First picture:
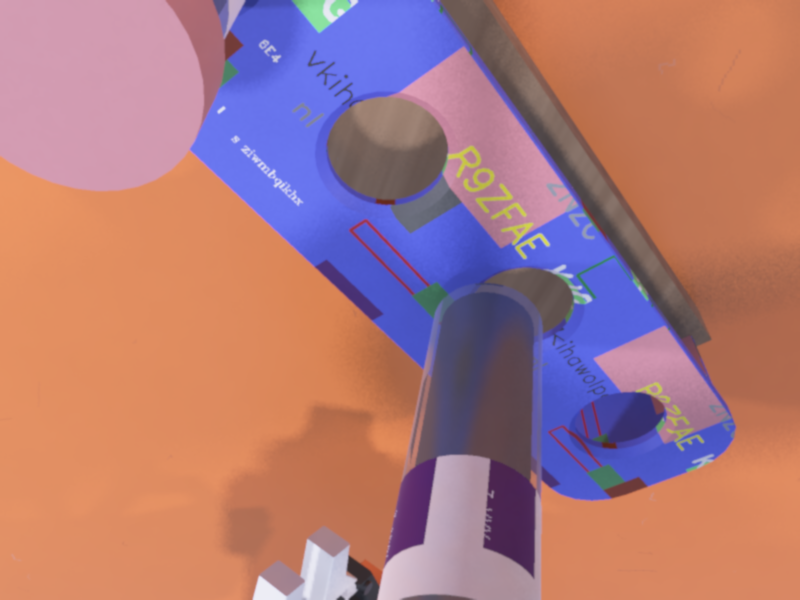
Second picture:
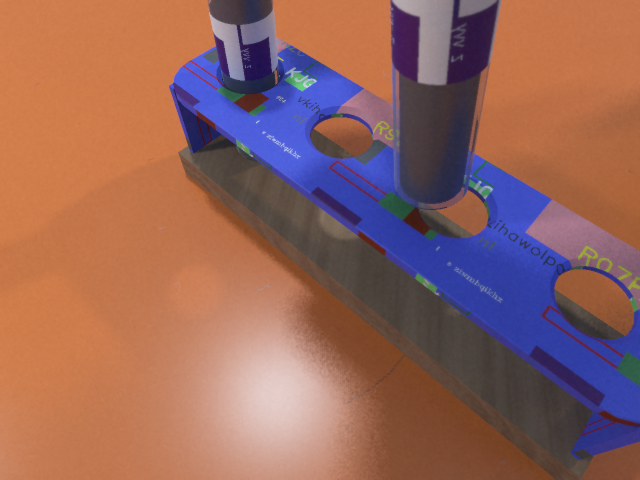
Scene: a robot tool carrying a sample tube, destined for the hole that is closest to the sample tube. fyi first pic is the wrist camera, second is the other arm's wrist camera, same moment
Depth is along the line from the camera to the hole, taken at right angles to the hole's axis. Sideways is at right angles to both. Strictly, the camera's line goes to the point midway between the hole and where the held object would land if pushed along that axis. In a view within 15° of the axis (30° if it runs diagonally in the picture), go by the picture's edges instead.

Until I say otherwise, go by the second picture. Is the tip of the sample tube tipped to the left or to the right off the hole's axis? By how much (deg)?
Right, 9°
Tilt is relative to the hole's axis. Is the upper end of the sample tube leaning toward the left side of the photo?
Yes
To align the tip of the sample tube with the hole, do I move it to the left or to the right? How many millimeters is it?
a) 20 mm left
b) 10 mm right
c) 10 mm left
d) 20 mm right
b
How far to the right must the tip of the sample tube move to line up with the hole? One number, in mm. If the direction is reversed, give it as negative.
10
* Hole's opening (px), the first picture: [522, 313]
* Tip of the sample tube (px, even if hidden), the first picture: [487, 323]
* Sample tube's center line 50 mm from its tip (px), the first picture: [467, 514]
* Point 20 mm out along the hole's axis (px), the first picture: [533, 377]
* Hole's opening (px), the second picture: [455, 204]
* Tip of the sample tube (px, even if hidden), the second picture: [430, 183]
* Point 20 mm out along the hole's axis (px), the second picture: [472, 164]
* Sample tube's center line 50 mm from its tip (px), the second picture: [441, 44]
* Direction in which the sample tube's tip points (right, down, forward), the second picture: [0.14, 0.57, 0.81]
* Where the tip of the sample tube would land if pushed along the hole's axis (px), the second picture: [426, 198]
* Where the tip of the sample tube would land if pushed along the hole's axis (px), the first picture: [485, 299]
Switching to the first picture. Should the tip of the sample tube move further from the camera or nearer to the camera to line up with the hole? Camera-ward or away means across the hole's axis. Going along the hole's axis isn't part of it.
Further
